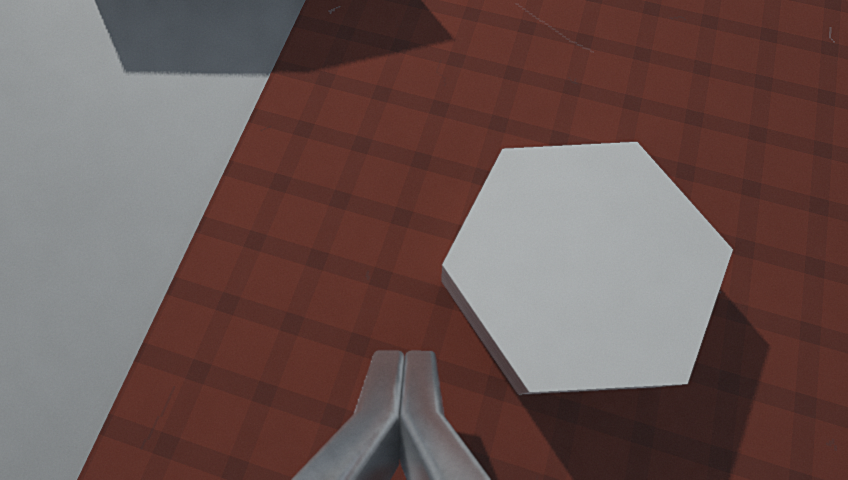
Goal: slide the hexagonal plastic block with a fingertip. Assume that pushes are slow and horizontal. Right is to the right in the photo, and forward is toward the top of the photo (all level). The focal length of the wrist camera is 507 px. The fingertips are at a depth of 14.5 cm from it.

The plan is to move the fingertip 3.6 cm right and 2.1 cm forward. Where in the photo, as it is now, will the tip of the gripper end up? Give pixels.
[525, 303]

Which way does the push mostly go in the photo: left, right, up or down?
right

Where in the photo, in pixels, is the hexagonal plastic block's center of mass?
[578, 266]

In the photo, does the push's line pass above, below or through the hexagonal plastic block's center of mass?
Through it

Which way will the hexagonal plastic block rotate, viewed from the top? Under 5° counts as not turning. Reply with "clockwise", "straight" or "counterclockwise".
straight
